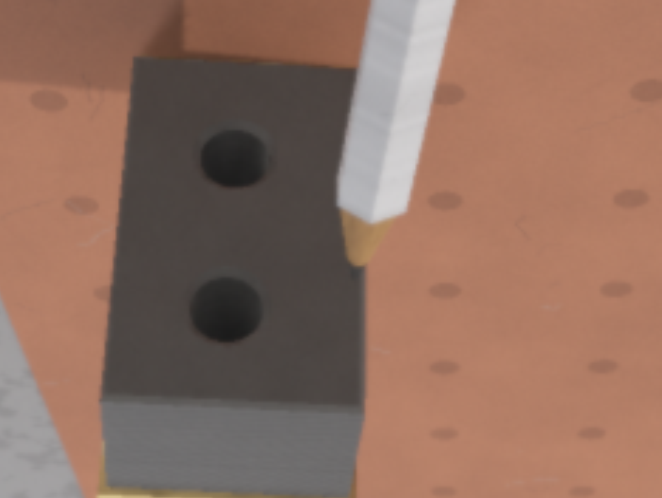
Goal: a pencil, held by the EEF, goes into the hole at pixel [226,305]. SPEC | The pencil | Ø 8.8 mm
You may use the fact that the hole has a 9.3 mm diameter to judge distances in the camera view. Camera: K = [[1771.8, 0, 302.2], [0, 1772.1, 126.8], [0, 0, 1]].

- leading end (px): [354, 277]
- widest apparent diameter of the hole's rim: 74 px
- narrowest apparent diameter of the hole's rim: 65 px
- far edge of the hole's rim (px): [230, 273]
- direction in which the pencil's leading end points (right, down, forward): [-0.11, 0.67, 0.73]
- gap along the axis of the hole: 12 mm
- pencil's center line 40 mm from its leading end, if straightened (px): [387, 80]
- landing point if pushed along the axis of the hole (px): [346, 326]

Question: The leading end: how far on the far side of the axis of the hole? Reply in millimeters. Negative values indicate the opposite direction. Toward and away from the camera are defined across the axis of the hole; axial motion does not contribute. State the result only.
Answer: -1

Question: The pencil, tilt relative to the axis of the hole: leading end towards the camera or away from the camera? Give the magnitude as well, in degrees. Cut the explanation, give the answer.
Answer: towards, 8 deg

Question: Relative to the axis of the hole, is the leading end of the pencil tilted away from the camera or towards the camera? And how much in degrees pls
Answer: towards, 8 deg

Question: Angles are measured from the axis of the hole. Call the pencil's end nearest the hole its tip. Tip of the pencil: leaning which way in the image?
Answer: Left

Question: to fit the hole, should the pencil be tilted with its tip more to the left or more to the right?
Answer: right
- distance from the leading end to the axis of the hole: 15 mm
